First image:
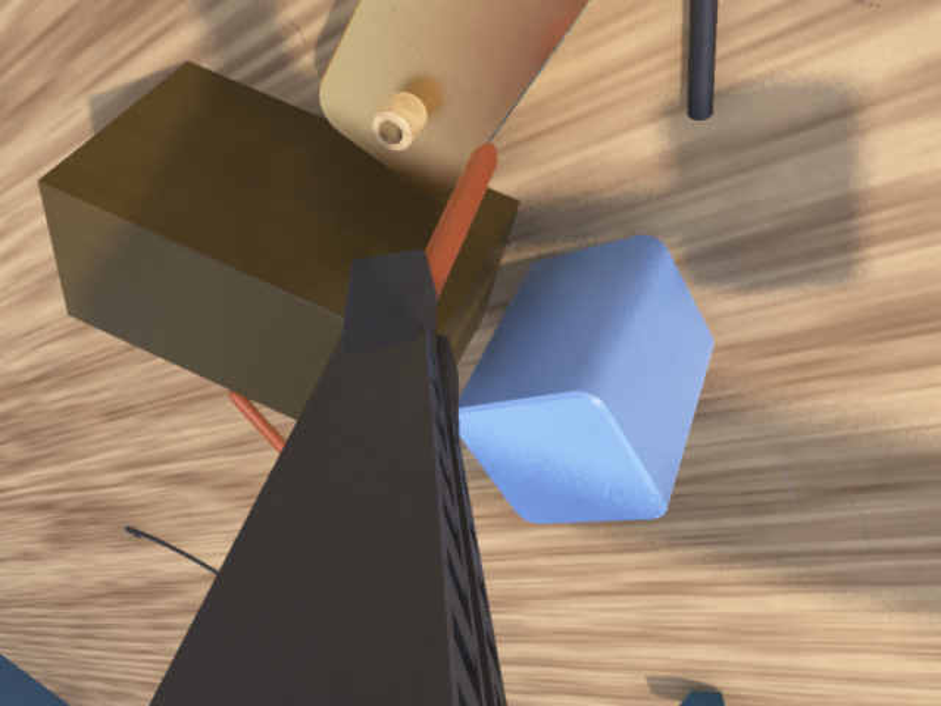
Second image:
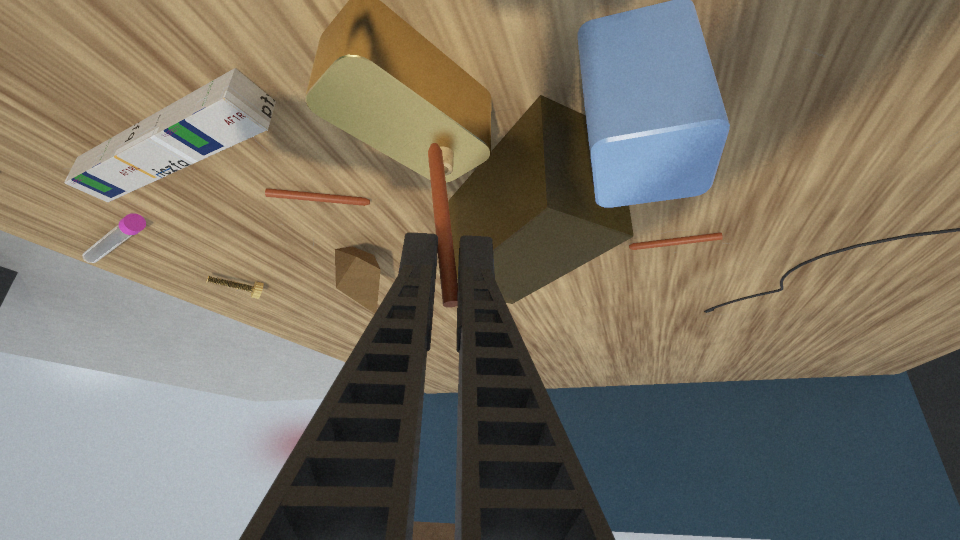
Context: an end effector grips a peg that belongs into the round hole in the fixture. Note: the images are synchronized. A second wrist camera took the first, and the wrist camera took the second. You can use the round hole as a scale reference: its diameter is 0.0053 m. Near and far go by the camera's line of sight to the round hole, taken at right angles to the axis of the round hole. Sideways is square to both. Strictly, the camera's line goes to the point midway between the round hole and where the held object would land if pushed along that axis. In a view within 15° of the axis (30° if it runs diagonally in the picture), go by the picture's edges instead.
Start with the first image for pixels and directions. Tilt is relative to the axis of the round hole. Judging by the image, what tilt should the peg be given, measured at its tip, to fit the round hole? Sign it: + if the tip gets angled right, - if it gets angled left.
7°
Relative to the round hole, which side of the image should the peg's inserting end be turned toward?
Right
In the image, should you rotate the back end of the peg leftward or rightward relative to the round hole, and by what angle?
Leftward, 7°
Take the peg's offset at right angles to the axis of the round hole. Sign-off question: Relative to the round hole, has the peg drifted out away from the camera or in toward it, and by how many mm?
In toward the camera, 19.2 mm
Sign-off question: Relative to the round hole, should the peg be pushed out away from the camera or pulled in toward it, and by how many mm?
Out away from the camera, 19.2 mm
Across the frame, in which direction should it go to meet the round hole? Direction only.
left
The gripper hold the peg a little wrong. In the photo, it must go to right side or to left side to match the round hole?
Left side
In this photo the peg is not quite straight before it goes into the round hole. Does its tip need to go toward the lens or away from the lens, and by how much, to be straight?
Away from the lens, 4°
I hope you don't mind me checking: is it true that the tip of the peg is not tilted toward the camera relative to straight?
No
